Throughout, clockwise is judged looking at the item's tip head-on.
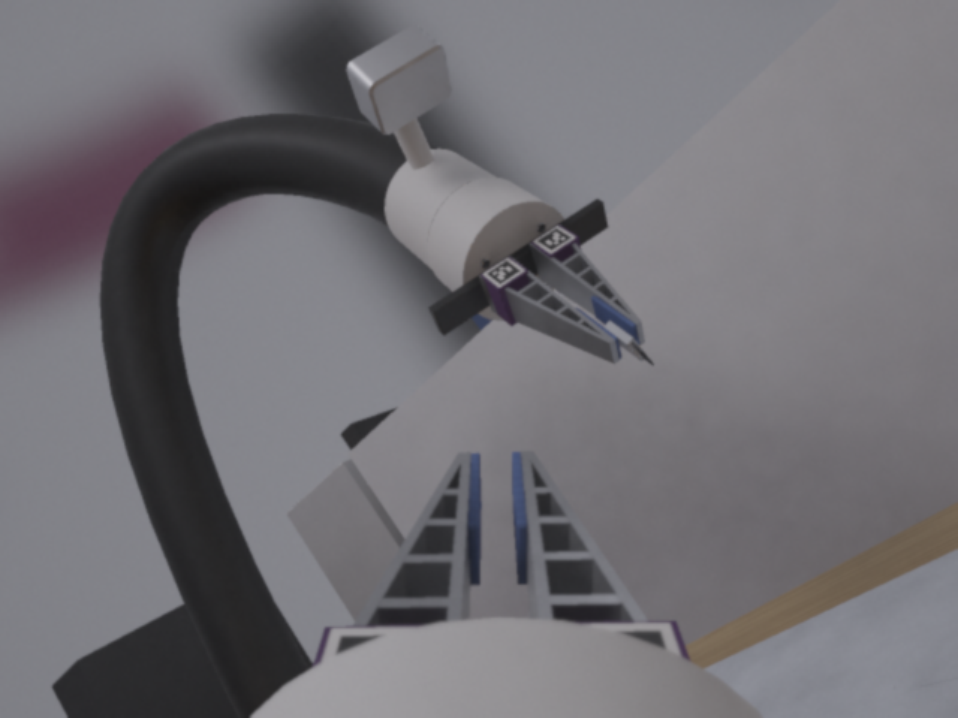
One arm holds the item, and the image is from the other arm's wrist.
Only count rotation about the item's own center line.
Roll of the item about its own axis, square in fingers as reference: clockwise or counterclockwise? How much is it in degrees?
19.5° counterclockwise
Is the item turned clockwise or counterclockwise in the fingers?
counterclockwise
